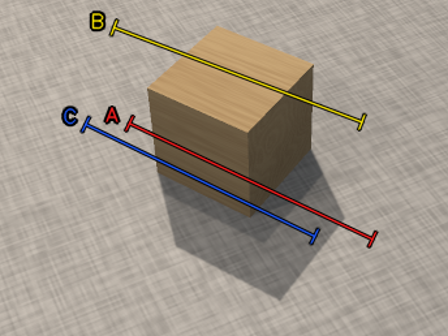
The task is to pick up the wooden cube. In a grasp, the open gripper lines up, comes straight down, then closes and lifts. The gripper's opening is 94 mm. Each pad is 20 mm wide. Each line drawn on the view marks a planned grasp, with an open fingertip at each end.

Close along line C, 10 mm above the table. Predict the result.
It's held firmly, and lifts cleanly.
